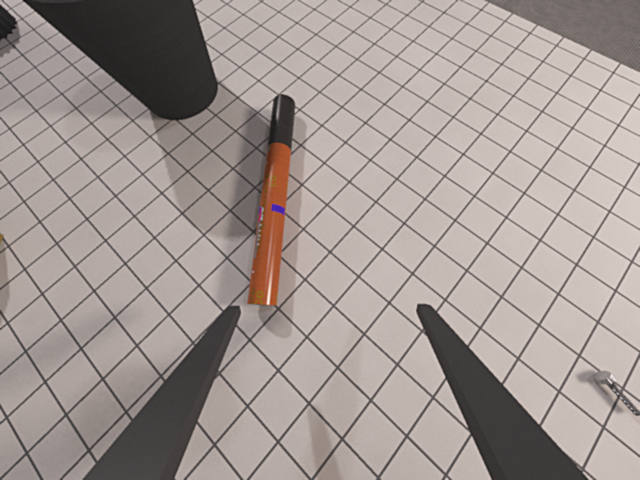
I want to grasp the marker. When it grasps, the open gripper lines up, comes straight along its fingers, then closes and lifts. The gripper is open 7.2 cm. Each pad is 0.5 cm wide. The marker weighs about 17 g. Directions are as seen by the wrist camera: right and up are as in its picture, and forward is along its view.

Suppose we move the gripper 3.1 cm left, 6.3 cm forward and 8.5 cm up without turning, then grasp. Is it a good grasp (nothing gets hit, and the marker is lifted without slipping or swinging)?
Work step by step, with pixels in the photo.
Open fingertips: (225, 156) and (332, 153)
Their height above the table: 0.7 cm
Way in: clear.
The fingers overlap it by 1.4 cm from their tips.
Width at the pads: 1.5 cm
Once gripped, the pads press on it head-on.
Weight: about 17 g
Center of mass: (274, 190)
The pads can hold that.
Answer: Yes.

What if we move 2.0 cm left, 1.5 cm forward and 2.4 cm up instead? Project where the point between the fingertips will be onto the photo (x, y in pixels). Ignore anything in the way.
(284, 248)

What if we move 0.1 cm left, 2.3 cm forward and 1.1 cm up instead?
(324, 272)
